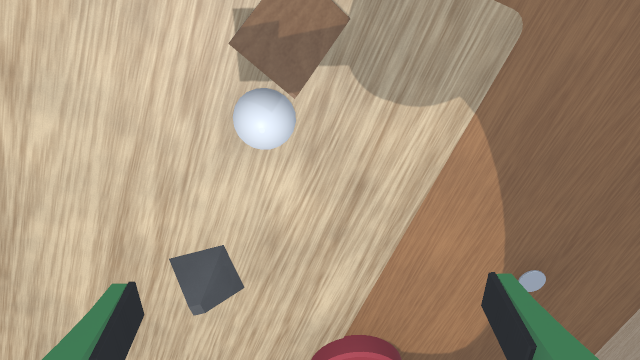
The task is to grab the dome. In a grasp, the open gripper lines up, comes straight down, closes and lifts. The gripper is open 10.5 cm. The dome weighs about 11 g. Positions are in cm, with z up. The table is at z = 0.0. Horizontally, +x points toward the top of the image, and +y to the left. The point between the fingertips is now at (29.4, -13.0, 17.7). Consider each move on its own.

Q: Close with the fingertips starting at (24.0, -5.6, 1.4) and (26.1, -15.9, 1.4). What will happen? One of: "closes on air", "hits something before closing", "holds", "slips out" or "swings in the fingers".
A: closes on air

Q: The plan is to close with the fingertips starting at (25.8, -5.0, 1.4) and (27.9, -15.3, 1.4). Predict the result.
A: It slips out of the fingers as they lift.

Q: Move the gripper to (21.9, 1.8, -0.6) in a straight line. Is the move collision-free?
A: No
